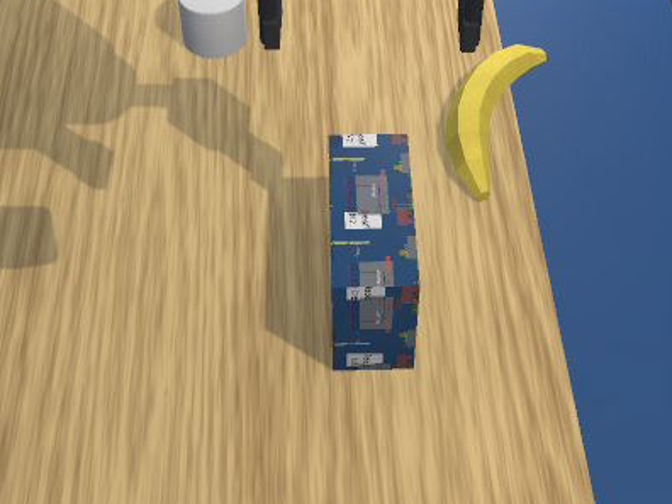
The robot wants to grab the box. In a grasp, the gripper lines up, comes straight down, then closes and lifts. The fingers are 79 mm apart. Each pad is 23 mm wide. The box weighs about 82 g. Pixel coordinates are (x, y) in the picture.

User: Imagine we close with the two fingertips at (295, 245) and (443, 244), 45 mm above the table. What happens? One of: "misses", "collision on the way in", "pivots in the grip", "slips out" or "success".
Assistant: success
